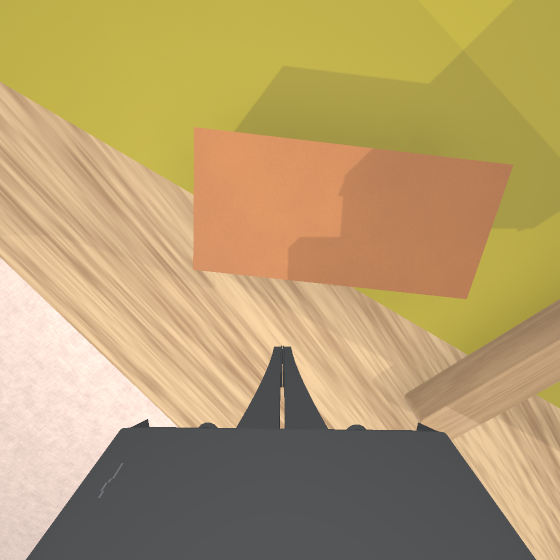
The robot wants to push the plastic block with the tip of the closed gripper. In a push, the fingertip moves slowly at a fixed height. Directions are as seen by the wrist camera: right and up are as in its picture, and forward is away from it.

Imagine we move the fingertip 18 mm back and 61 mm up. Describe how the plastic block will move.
It slides, and turns clockwise by about 25° (seen from above).
